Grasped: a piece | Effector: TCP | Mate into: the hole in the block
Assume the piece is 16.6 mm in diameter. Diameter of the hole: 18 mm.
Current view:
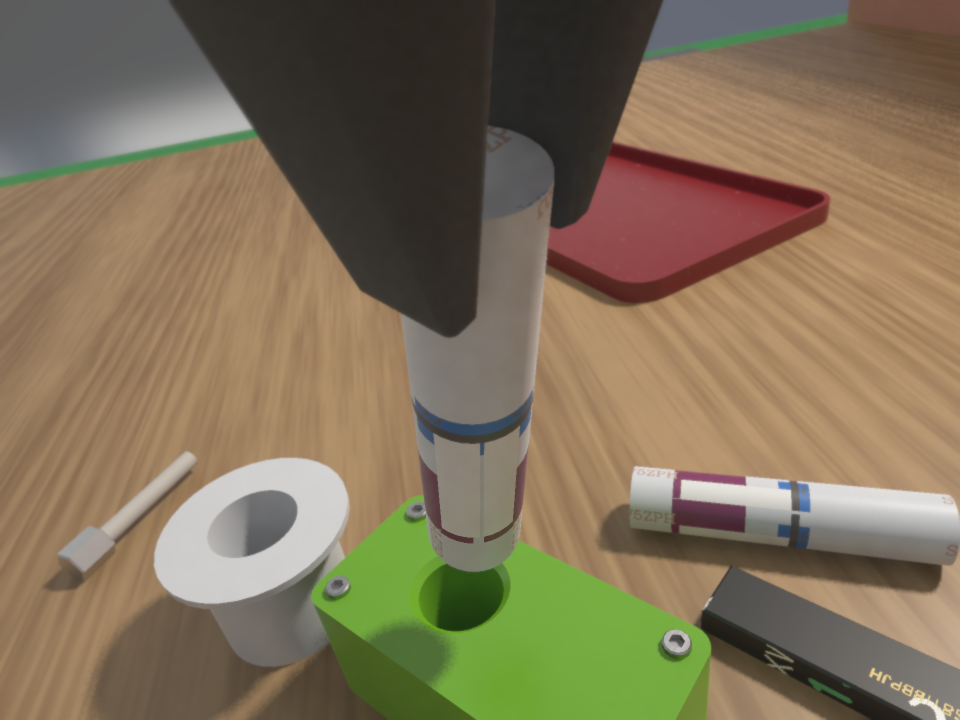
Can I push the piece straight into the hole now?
No. Tilt the piece's upper end 5° left and 17° away from the camera, pivoting on its tip. Shift the piece 5.3 mm left and 7.2 mm away from the camera. Then slide it straight in.
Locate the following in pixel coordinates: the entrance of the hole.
(459, 588)
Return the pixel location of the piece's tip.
(474, 527)
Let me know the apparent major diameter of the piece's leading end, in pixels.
92 px
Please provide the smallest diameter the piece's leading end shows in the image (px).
84 px
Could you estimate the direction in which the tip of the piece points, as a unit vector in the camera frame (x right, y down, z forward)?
[0.00, 0.66, 0.75]
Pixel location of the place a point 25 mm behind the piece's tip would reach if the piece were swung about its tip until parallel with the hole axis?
(450, 418)
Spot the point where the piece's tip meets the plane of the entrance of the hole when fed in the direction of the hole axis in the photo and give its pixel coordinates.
(492, 610)
